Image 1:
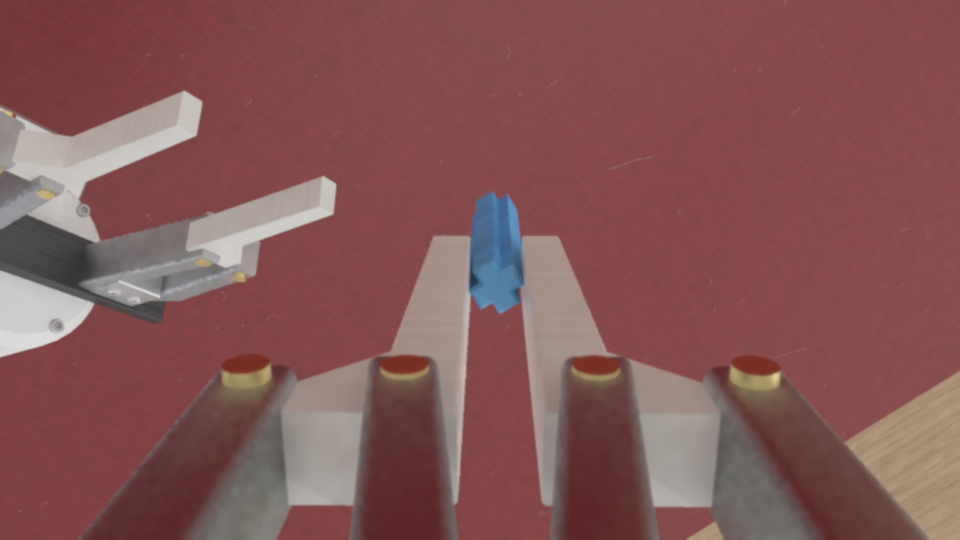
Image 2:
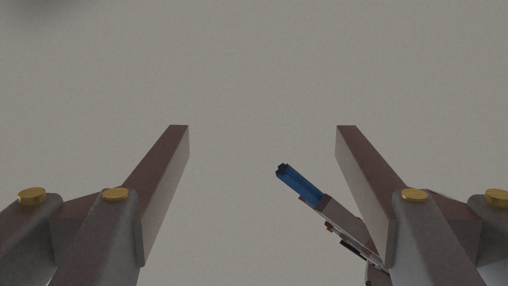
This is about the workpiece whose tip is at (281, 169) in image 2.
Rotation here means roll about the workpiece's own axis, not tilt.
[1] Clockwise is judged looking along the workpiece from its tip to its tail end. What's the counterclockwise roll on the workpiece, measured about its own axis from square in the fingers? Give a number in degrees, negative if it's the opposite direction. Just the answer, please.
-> -31
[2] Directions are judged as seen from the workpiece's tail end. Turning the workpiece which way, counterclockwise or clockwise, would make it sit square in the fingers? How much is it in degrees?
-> clockwise, 31°
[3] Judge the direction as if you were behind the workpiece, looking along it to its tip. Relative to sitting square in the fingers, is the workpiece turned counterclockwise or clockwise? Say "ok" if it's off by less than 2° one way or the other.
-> counterclockwise
